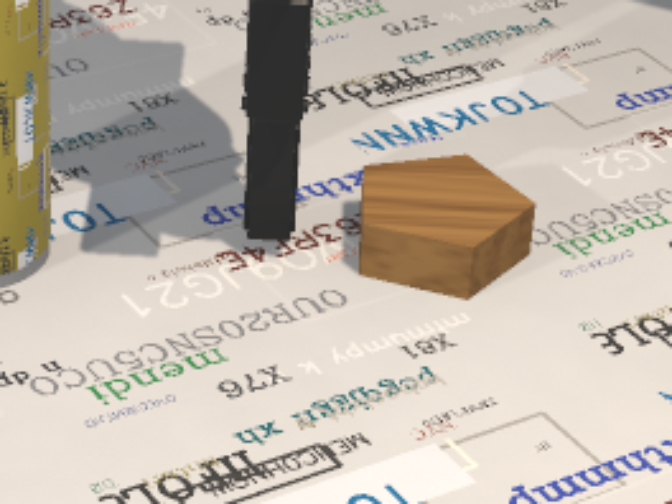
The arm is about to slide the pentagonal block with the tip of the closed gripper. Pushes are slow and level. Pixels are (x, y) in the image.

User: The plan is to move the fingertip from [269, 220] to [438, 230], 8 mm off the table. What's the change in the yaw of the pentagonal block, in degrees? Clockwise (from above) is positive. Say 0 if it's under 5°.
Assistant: 0
